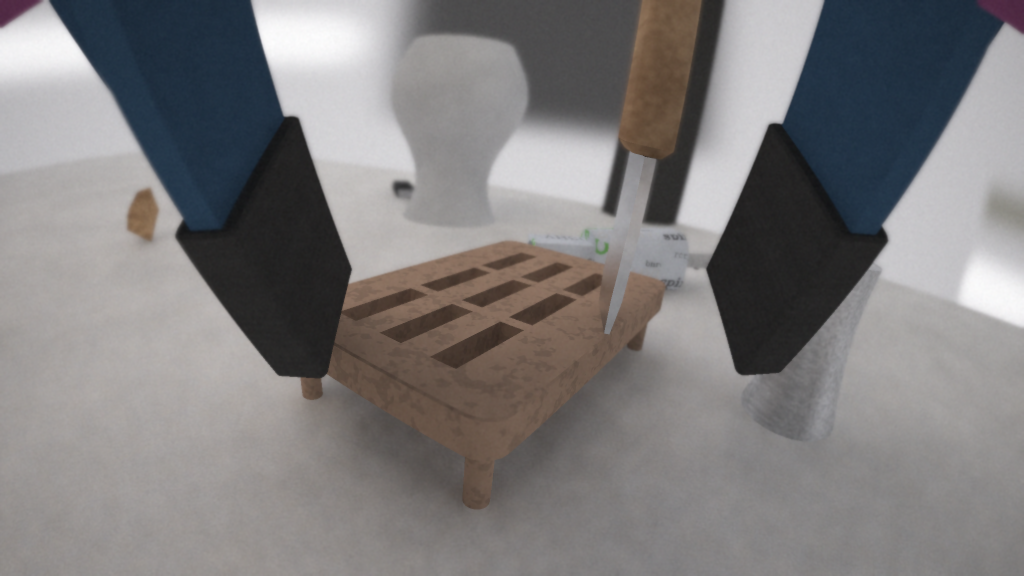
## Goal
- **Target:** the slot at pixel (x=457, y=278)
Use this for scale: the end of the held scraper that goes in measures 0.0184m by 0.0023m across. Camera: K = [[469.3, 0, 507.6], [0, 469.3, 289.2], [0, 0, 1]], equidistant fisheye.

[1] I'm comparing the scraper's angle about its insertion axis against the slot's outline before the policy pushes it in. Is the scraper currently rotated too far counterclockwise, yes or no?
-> Yes.

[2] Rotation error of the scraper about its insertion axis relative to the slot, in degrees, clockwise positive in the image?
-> -28

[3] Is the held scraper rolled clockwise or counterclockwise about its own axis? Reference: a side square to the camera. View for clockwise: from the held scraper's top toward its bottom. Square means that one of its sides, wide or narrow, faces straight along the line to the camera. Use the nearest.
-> Counterclockwise

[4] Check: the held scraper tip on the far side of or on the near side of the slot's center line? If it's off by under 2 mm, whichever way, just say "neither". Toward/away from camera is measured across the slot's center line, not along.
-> Near side

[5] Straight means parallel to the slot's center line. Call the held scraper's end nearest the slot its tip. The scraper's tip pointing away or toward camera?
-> away

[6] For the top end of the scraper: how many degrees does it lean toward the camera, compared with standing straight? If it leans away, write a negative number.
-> +3°

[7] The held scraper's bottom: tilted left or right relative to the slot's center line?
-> Left

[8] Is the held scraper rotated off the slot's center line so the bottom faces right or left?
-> Left
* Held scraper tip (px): (603, 317)
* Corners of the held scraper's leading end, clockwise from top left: (598, 302), (603, 302), (609, 334), (604, 333)
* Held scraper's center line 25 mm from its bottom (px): (629, 210)
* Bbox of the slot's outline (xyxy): [420, 267, 491, 291]
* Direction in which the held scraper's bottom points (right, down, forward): [-0.15, 0.91, 0.39]
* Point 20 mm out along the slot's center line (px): (463, 203)
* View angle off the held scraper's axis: 66°
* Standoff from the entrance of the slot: 1 mm
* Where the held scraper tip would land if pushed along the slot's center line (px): (602, 321)
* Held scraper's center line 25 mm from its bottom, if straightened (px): (622, 208)
